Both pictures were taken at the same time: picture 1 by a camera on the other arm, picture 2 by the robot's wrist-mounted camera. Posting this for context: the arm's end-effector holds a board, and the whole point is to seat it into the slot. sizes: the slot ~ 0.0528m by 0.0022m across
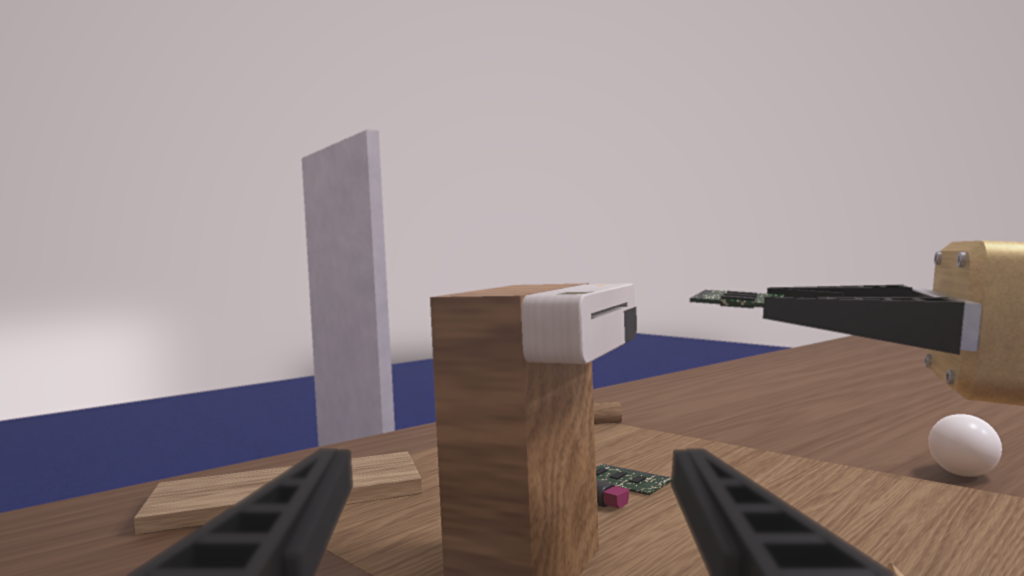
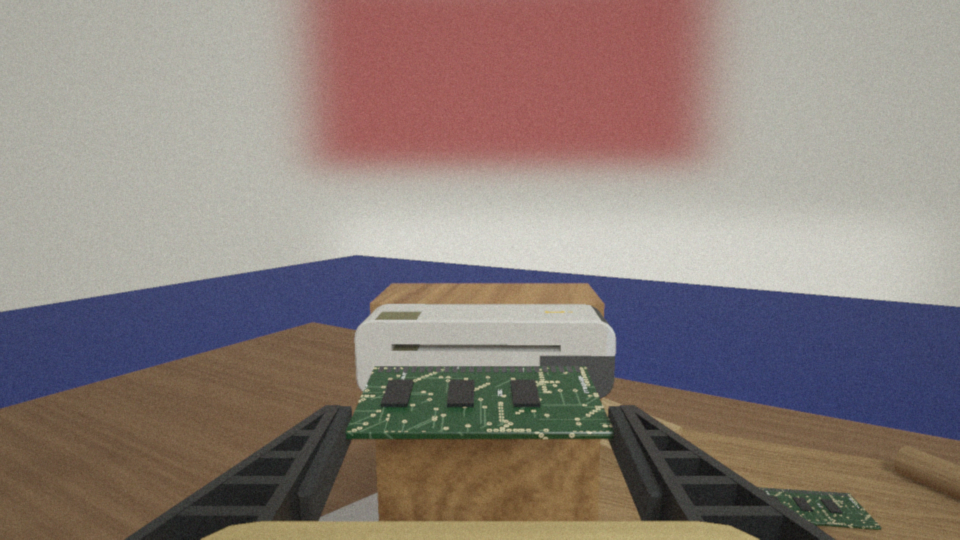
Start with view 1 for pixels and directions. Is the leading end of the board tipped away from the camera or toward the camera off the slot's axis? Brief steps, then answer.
If it were straight, the board would be seen about 81° from end-on
It's seen about 84° from end-on
Its back end leans 84 - 81 = 3° away from the camera, so its leading end points toward the camera
So: toward
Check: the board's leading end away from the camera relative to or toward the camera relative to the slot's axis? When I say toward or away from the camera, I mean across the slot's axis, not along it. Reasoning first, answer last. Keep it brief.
View 1: leading end at (697, 295), slot at (610, 309)
View 2: leading end at (480, 368), slot at (475, 348)
Let g be the gap along the axis, d the offset away from view 1's camera, and s the offset downward in view 1
s ≈ -5.5 mm
In view 1 it looks 33.6 mm out along the axis: 0.96 g + 0.28 d = 33.6
In view 2 it looks 1.9 mm across the axis (right is positive): 1.0 d + 0.1 s = 1.9
Solving: g = 34.3 mm, d = 2.4 mm
So: away
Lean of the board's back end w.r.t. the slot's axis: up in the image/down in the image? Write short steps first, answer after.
Leading end at (697, 295)
20 mm back along its center line: (752, 299)
If it were straight, that would be at (752, 294)
The difference has a component of 4.7 px down in the image
At about 2.65 px/mm, that's 4.7 / 2.65 = 1.8 mm
Its back end leans asin(1.8 / 20) = 5° that way, so its leading end points up in the image
So: down
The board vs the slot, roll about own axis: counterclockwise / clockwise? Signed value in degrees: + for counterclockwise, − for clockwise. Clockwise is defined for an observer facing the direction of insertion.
-1
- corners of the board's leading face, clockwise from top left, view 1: (689, 297), (704, 289), (704, 293), (689, 302)
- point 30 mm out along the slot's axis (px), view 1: (685, 309)
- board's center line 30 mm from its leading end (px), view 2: (480, 432)
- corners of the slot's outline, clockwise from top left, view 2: (391, 344), (560, 345), (560, 351), (391, 350)
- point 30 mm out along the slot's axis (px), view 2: (469, 382)
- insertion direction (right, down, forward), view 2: [0.04, -0.16, 0.99]
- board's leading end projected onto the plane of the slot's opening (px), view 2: (484, 331)
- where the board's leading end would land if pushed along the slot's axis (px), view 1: (612, 296)
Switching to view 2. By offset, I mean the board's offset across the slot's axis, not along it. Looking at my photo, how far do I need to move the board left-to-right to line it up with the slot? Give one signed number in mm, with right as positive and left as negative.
-2.0 mm
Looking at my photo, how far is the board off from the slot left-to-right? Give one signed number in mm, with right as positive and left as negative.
+2.0 mm
